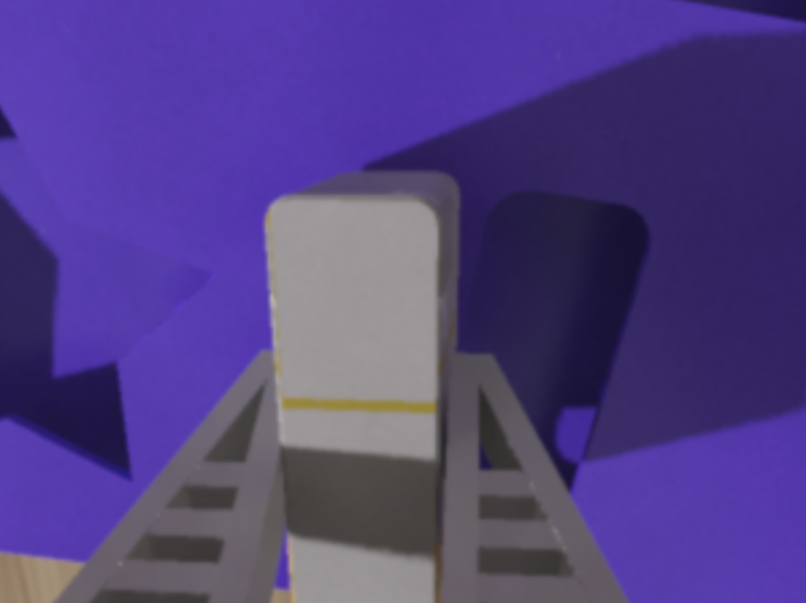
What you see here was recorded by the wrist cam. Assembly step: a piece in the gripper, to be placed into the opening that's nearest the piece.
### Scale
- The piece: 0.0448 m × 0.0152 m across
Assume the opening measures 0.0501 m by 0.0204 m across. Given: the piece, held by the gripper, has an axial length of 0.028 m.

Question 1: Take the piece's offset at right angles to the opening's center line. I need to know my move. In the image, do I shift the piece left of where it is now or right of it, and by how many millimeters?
Right of it, 17 mm

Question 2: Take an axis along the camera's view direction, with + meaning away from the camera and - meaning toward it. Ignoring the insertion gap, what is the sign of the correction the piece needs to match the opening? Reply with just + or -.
+

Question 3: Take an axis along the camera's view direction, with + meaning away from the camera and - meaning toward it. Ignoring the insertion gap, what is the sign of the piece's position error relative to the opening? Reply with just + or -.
-

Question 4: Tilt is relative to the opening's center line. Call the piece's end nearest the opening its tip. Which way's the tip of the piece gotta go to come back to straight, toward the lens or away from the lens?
Toward

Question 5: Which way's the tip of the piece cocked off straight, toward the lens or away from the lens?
Away

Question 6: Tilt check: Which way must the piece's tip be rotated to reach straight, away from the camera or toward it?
The tip must be rotated 7.4° toward the camera.

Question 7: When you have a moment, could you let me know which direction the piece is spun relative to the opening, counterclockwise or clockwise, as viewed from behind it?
Counterclockwise

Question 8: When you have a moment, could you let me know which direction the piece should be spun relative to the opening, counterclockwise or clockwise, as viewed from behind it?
Clockwise

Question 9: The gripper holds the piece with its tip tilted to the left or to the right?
The tip is tilted to the right.

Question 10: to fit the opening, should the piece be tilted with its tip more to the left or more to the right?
left
